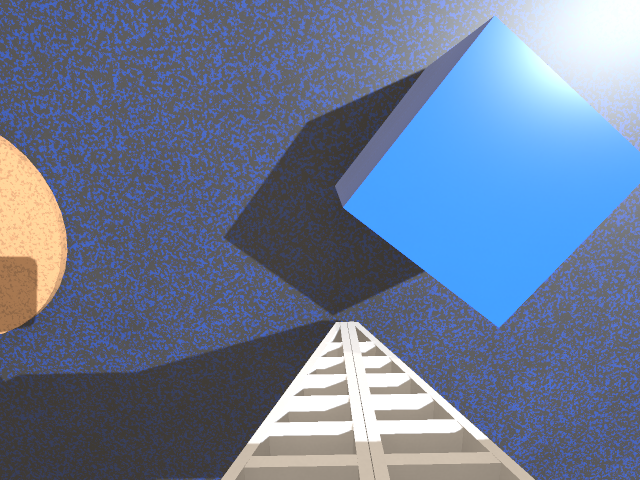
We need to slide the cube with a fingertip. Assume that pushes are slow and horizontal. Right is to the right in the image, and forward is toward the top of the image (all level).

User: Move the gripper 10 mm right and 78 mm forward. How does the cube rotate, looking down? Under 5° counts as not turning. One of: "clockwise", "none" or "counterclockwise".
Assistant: clockwise
